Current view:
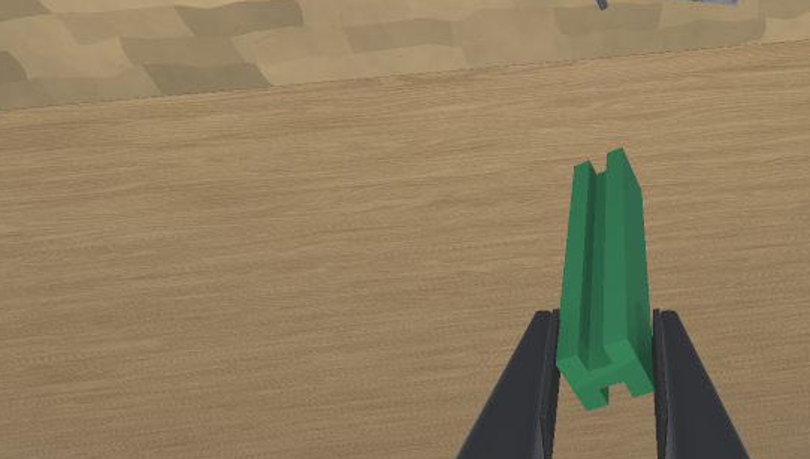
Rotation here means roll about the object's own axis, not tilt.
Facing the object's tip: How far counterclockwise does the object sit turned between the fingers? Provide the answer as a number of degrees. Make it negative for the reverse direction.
-23

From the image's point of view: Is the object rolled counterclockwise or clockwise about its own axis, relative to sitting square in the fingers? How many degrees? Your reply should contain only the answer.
23° counterclockwise

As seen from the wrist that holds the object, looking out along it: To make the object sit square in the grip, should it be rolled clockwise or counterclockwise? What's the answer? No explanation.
Clockwise
